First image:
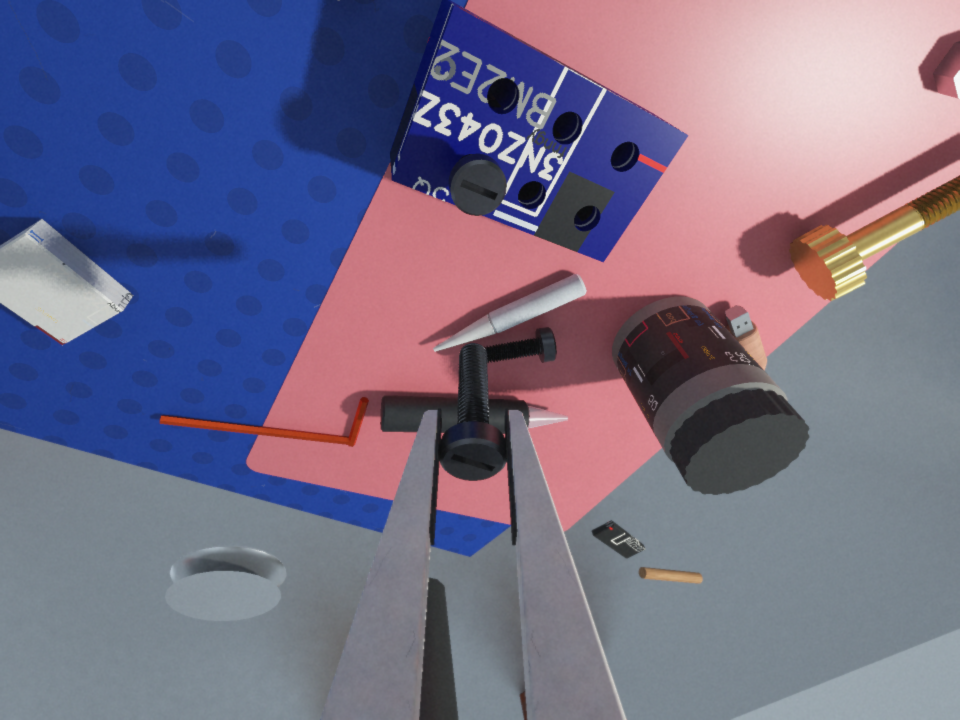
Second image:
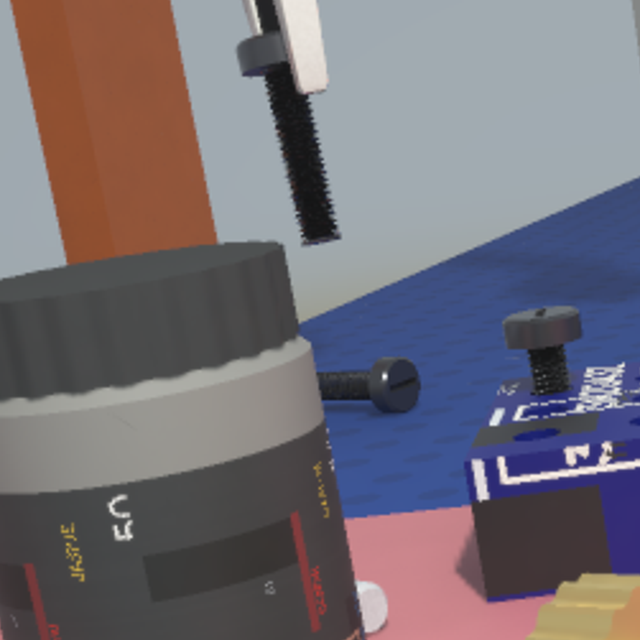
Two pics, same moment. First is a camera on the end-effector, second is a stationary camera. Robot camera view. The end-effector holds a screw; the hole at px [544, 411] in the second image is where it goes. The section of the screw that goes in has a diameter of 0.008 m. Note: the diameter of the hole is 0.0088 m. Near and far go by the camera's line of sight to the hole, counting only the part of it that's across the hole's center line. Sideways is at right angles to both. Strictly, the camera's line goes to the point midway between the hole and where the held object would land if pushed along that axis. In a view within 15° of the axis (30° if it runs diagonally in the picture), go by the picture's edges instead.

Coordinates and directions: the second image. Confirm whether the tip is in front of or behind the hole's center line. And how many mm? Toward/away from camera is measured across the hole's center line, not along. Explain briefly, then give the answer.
The second image: tip at [321, 242], hole at [544, 411]
The first image: tip at [473, 353], hole at [532, 195]
Let g be the gap along the axis, d the offset away from the second image's camera, and s the offset to the right in the second image
s ≈ -35.5 mm
In the second image it looks 37.6 mm out along the axis: 0.98 g + 0.19 d + 0.01 s = 37.6
In the first image it looks 26.7 mm out along the axis: 0.45 g - 0.69 d - 0.57 s = 26.7
Solving: g = 36.0 mm, d = 14.1 mm
Final answer: 14.1 mm behind
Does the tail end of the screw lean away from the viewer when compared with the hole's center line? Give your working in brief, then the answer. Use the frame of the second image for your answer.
If it were straight, the screw would be seen about 85° from end-on
It's seen about 93° from end-on
Its tail end leans 93 - 85 = 8° away from the viewer, so its tip points toward the viewer
Final answer: yes
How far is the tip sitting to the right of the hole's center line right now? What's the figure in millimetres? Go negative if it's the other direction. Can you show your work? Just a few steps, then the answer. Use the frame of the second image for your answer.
Tip at [321, 242], hole at [544, 411]
Gap along the axis ≈ 35.9 mm
Pushed straight in, it lands at [355, 428]
Its miss has a component of 189.1 px to the left
Scale that way ≈ 5.32 px/mm
Offset = 189.1 / 5.32 = 35.5 mm
Final answer: -35.5
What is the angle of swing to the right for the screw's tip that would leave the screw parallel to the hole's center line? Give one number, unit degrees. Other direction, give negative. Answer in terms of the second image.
-3
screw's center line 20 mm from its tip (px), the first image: [473, 404]
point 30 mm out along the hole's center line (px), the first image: [559, 240]
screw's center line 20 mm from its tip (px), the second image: [297, 135]
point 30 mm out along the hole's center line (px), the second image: [519, 251]
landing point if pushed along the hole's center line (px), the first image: [457, 286]
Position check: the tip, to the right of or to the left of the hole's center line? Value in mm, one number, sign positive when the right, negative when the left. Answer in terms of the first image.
-32.7
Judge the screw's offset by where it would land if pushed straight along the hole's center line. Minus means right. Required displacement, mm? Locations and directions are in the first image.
-32.7 mm
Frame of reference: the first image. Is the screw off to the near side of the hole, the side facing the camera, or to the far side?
far
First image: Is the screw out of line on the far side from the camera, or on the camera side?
On the far side from the camera, 19.9 mm.
